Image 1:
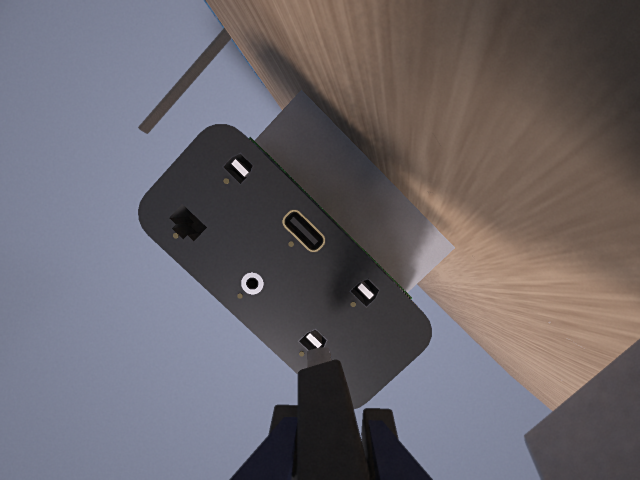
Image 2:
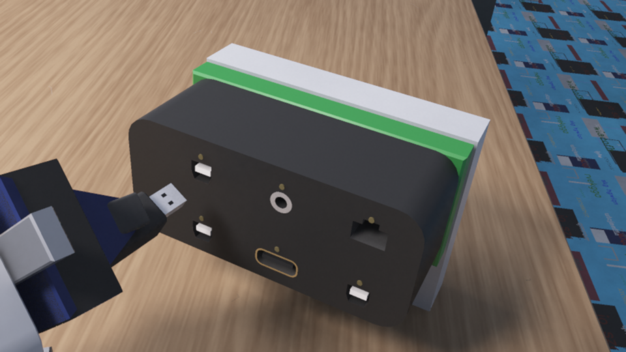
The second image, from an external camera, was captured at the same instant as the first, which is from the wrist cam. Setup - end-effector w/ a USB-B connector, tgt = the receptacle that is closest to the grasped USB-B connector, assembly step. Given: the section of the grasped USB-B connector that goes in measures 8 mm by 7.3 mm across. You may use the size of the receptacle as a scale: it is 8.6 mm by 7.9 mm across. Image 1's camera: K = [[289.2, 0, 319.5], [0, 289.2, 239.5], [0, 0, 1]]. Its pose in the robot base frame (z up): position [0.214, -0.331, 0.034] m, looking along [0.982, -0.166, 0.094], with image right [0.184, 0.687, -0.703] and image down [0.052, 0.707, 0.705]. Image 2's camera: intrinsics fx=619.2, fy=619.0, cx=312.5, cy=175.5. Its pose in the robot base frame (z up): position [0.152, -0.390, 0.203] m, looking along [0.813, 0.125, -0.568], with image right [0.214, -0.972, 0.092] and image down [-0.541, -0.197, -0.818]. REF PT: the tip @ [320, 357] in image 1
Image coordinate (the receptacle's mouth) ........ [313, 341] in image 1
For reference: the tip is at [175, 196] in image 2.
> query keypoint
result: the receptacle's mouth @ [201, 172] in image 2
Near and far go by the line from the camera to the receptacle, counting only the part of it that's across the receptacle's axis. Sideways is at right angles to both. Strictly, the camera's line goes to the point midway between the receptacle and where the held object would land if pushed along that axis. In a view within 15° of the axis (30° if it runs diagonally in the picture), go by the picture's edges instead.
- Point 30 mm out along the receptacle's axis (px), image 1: [310, 391]
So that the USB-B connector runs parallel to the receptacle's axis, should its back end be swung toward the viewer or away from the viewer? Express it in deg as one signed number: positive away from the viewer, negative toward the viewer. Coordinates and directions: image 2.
-5
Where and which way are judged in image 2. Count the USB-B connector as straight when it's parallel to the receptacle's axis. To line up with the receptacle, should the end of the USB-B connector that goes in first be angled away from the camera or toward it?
away
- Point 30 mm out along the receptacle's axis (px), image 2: [147, 216]
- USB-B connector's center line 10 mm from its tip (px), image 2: [154, 210]
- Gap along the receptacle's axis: 13.7 mm
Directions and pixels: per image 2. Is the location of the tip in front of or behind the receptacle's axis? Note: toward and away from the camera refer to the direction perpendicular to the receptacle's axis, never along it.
Behind
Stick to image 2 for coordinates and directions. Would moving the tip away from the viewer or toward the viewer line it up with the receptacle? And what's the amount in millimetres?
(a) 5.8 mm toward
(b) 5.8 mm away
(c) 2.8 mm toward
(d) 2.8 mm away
c
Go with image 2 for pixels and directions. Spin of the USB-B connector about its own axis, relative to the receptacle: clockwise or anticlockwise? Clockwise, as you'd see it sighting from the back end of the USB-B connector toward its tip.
Clockwise
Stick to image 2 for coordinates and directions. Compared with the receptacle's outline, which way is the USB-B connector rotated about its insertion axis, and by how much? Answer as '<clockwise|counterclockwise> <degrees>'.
clockwise 29
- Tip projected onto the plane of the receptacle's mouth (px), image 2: [198, 177]
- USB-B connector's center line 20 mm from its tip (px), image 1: [326, 402]
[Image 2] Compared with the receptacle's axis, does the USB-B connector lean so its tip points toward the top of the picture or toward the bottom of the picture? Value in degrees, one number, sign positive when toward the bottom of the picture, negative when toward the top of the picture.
5
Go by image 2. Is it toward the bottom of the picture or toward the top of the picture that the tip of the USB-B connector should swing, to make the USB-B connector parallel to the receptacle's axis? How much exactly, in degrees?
5 degrees up
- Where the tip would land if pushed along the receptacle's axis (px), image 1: [321, 339]
